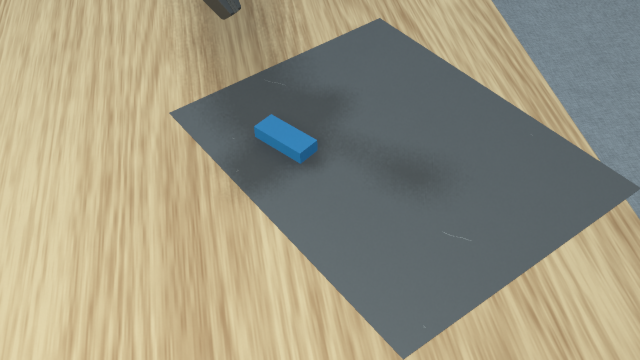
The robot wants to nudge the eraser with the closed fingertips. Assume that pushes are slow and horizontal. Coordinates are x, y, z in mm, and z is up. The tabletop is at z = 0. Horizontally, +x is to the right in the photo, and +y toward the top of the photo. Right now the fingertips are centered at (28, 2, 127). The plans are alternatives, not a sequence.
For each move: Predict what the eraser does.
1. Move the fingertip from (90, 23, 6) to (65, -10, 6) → It slides, and turns clockwise by about 50° (seen from above).
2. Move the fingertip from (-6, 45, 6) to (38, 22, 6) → It slides along with almost no turn.
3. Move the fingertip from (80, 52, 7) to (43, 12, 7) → It slides, and turns counterclockwise by about 50° (seen from above).
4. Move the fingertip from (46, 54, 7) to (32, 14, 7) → It slides, and turns counterclockwise by about 40° (seen from above).
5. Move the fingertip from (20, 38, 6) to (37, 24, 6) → It slides along with almost no turn.
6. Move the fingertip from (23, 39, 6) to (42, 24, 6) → It slides along with almost no turn.
